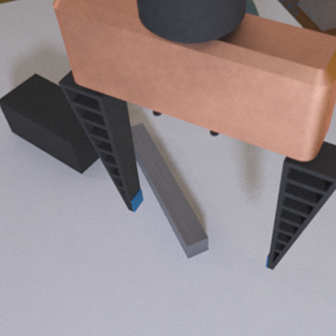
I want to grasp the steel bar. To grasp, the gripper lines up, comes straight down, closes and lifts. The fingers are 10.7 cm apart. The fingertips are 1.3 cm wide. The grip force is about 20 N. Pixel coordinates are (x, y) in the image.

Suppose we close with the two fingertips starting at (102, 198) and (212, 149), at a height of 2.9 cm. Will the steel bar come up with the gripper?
No
